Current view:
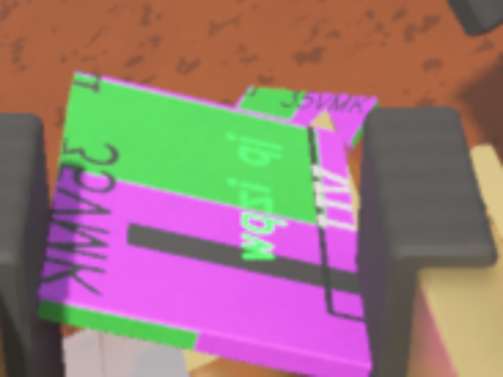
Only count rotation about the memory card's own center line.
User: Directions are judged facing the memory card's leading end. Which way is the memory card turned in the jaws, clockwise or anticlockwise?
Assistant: Anticlockwise

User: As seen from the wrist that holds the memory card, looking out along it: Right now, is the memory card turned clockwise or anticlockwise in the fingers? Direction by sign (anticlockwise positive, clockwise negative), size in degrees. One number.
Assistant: -16

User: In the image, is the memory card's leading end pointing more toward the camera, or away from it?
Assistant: Away

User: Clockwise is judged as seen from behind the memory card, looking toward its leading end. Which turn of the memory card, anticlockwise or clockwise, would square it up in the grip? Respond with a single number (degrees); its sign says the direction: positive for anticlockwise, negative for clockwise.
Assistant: +16
